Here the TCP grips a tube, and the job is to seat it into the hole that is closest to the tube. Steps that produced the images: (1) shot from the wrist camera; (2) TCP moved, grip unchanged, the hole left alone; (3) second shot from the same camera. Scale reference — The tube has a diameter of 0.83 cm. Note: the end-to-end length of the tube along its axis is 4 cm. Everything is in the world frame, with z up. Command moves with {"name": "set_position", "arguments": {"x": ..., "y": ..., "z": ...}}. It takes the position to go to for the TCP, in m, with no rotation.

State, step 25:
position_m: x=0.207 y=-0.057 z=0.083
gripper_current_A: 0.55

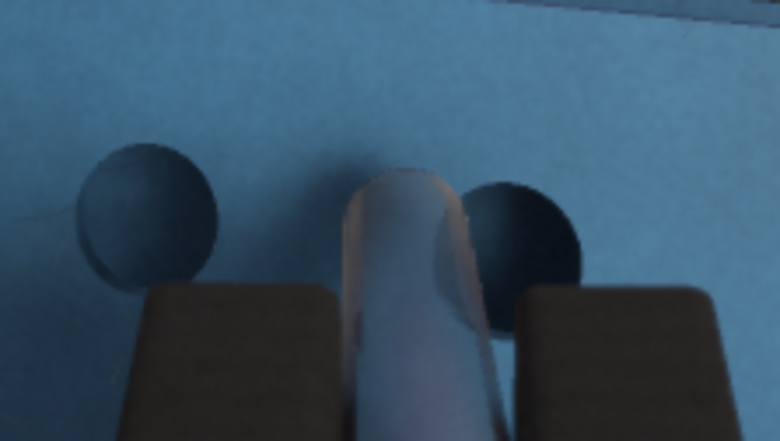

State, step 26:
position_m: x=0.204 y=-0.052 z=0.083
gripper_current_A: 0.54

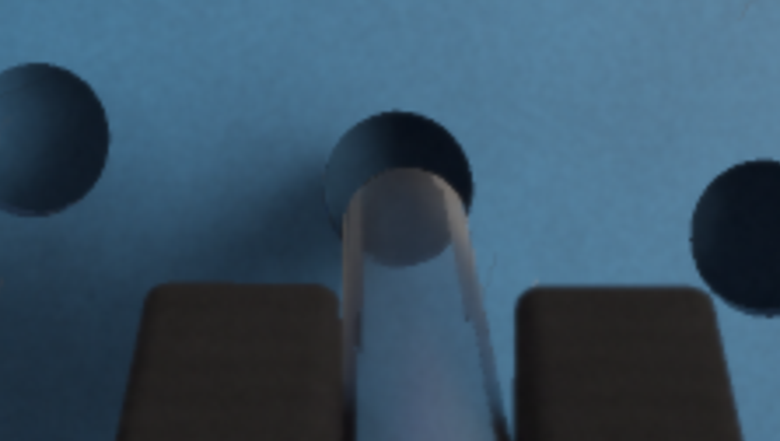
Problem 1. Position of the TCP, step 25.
x=0.207 y=-0.057 z=0.083
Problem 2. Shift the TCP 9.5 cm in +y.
{"name": "set_position", "arguments": {"x": 0.204, "y": 0.043, "z": 0.083}}
